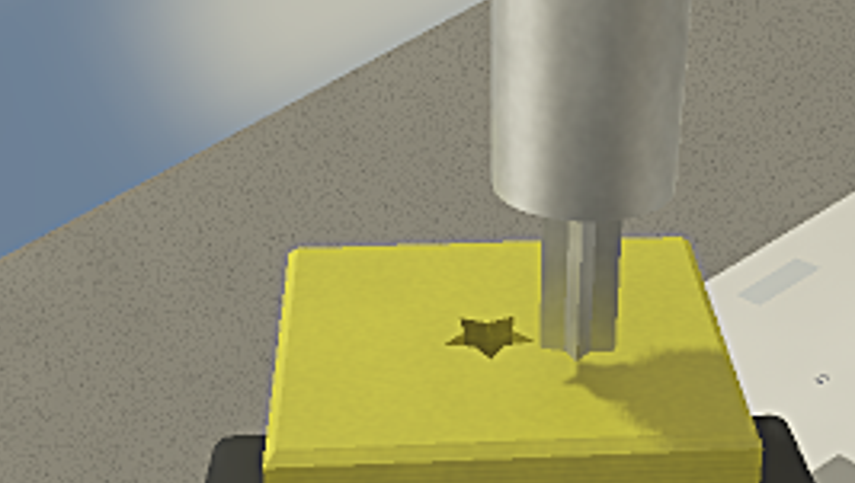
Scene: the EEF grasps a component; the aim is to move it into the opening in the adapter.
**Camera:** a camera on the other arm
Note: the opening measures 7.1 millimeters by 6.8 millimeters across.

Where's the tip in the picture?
[577, 343]

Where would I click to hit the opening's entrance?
[488, 335]

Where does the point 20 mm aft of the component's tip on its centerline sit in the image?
[587, 88]

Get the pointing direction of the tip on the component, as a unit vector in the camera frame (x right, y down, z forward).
[-0.03, 0.86, 0.50]

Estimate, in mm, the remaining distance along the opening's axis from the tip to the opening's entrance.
2.6 mm

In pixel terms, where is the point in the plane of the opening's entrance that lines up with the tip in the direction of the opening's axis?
[577, 373]

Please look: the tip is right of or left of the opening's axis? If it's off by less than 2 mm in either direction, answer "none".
Right

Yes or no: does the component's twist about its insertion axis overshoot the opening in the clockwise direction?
Yes

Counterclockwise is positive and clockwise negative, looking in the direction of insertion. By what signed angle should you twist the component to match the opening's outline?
+7°

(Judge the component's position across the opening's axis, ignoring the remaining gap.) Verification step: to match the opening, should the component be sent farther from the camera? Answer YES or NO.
YES

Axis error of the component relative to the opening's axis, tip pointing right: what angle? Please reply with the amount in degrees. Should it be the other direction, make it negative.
-1

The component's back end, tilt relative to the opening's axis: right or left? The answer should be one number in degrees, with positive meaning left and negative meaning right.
-1

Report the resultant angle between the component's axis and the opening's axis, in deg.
2°
